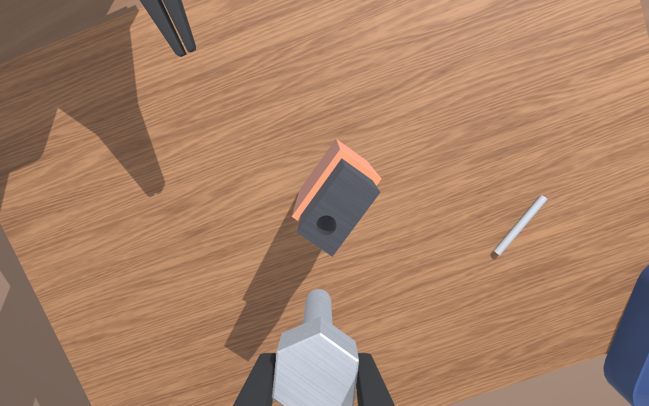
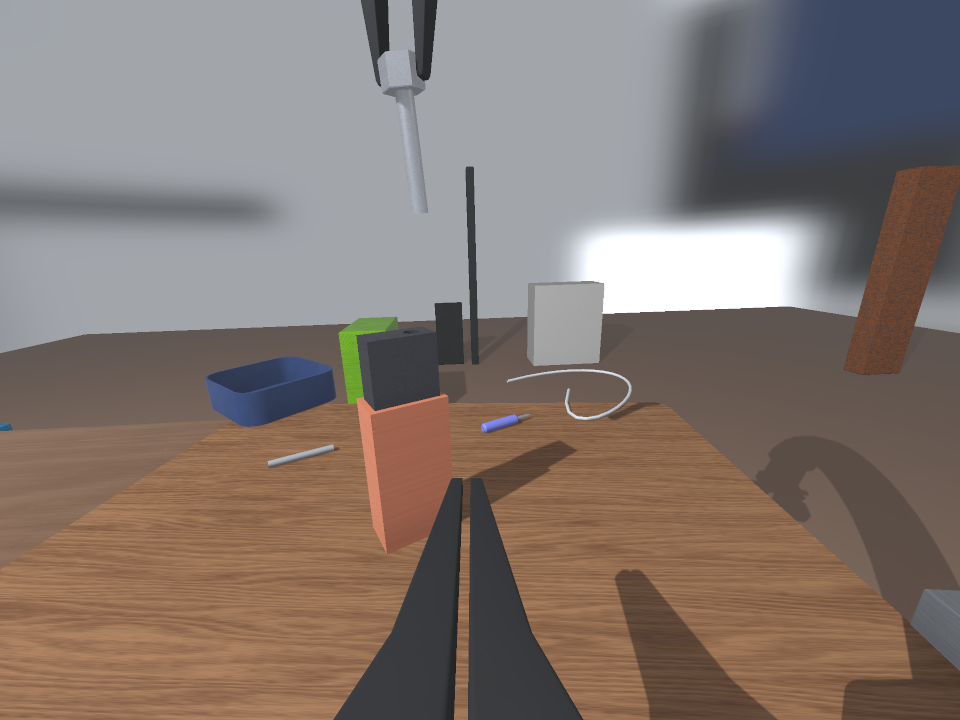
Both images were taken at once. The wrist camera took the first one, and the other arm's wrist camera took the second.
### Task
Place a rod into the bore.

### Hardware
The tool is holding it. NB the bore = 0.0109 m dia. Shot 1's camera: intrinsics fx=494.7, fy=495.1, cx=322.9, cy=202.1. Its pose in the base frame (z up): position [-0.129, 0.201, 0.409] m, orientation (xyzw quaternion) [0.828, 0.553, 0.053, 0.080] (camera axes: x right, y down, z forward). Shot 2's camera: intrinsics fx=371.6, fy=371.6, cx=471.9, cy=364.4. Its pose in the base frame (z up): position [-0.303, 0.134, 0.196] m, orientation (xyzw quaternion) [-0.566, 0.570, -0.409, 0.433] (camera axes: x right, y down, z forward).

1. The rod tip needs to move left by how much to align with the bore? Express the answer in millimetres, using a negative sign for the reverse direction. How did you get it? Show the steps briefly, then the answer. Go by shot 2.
Tip at [420, 213], bore at [411, 331]
Gap along the axis ≈ 71.3 mm
Pushed straight in, it lands at [427, 327]
Its miss has a component of 16.5 px right
Scale that way ≈ 1.54 px/mm
Offset = 16.5 / 1.54 = 10.7 mm
=> 10.7
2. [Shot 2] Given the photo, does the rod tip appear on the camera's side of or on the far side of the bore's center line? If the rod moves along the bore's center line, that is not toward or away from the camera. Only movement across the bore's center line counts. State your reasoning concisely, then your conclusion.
Shot 2: tip at [420, 213], bore at [411, 331]
Shot 1: tip at [318, 301], bore at [326, 225]
Let g be the gap along the axis, d the offset away from shot 2's camera, and s the offset to the right in shot 2
s ≈ 10.7 mm
In shot 2 it looks 71.9 mm out along the axis: 0.98 g + 0.2 d = 71.9
In shot 1 it looks 30.8 mm out along the axis: 0.24 g + 0.84 d + 0.49 s = 30.8
Solving: g = 71.3 mm, d = 10.0 mm
=> Far side
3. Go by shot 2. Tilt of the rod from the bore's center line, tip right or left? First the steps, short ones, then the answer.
Tip at [420, 213]
50 mm back along its center line: [407, 117]
If it were straight, that would be at [413, 119]
The difference has a component of 6.4 px left
At about 1.78 px/mm, that's 6.4 / 1.78 = 3.6 mm
Its rear end leans asin(3.6 / 50) = 4° that way, so its tip points right
=> Right
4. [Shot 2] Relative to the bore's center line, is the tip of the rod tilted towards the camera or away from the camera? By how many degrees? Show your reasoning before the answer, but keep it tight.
If it were straight, the rod would be seen about 96° from end-on
It's seen about 89° from end-on
Its rear end leans 96 - 89 = 7° towards the camera, so its tip points away from the camera
=> Away, 7 degrees
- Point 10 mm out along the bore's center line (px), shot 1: [326, 229]
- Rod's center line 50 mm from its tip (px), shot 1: [316, 343]
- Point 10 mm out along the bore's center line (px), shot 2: [410, 316]
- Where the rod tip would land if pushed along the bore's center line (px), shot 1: [319, 251]
